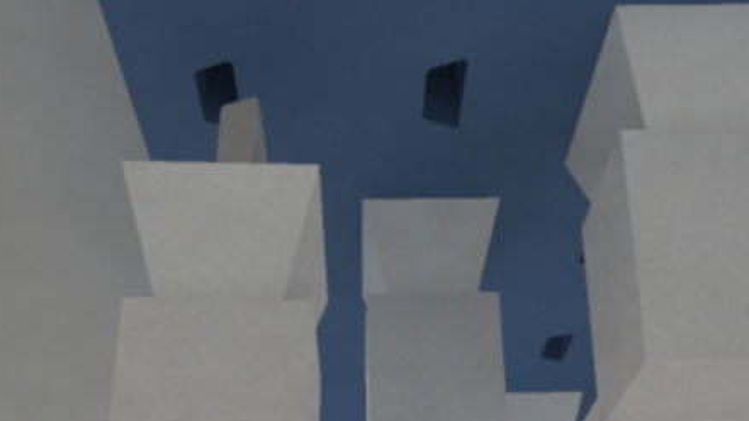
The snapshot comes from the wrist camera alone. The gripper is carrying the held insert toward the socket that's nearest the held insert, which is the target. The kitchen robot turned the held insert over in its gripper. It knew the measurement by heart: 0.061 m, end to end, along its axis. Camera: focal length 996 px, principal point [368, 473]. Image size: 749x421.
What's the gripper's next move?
Swing the held insert's tail end 2 degrees right, pivoting on its tip. Move the held insert 3.5 mm left and 3.3 mm to the far side. Then guide it straight in.

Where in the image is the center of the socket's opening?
[218, 97]

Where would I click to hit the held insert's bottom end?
[244, 129]

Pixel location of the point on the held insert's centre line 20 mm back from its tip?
[235, 265]

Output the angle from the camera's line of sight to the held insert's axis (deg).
53

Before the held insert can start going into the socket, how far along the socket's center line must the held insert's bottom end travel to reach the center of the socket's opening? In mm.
7.3 mm

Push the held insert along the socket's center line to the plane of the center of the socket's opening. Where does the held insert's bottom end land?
[245, 83]
